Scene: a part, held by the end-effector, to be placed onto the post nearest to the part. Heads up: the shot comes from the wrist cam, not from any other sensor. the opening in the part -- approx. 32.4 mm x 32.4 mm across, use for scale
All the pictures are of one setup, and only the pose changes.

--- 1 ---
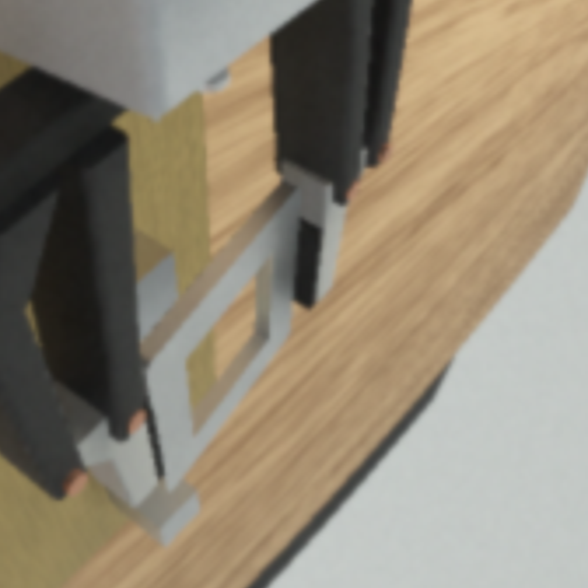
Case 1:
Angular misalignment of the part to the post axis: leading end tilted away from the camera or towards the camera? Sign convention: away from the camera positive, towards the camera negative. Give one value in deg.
-3
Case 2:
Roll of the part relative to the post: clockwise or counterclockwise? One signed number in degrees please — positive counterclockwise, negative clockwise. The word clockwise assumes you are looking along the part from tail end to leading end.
0
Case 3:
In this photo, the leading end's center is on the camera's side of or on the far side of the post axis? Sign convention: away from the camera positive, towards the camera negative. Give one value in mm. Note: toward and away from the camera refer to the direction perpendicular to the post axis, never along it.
-4.8
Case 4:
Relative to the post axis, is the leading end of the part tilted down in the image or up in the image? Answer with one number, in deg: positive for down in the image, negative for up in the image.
6
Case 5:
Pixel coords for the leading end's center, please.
[216, 339]
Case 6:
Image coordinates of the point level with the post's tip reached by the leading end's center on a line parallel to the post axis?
[145, 291]
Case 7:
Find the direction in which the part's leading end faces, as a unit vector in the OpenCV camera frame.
[-0.82, -0.45, 0.37]

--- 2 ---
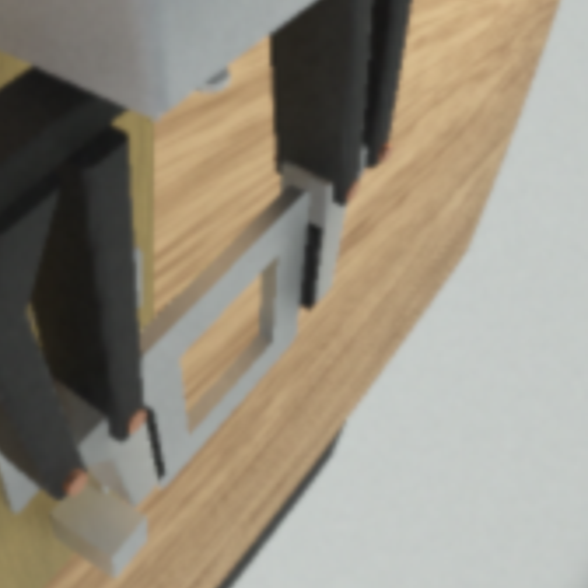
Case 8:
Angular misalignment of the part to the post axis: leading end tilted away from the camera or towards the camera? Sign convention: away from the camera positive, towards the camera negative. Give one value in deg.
3
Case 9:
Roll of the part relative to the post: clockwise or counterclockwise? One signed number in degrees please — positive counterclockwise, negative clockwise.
7
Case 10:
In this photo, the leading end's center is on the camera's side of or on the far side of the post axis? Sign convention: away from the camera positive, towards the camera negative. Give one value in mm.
-0.7
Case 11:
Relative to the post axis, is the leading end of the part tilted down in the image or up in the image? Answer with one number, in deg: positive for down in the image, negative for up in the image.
-3
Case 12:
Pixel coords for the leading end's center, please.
[216, 339]
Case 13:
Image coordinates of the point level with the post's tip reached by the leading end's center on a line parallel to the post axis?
[121, 287]
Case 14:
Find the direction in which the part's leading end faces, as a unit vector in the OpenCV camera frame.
[-0.77, -0.50, 0.39]

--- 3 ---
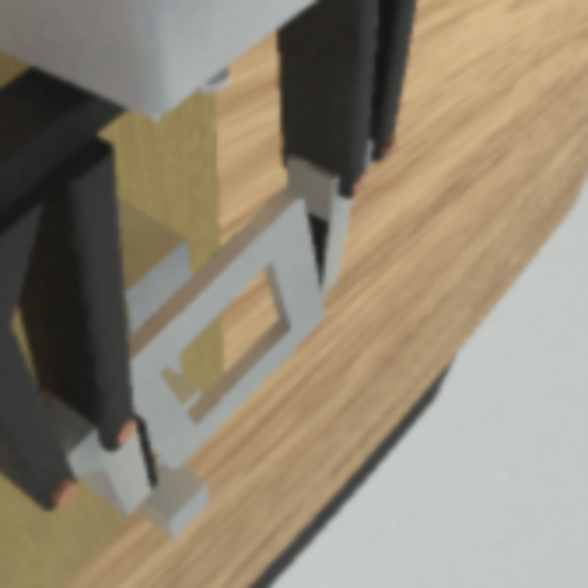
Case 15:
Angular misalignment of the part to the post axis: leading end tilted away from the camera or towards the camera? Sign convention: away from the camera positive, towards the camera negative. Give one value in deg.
3
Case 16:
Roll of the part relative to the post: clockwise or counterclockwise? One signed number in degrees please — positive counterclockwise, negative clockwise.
14
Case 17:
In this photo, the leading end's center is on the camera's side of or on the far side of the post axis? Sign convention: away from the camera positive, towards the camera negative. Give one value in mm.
-5.3
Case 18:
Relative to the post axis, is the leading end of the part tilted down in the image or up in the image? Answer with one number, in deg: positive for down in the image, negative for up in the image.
-5
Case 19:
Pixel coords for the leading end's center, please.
[218, 337]
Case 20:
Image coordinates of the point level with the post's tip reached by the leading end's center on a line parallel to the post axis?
[149, 290]
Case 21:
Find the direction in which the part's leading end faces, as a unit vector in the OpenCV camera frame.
[-0.67, -0.59, 0.45]
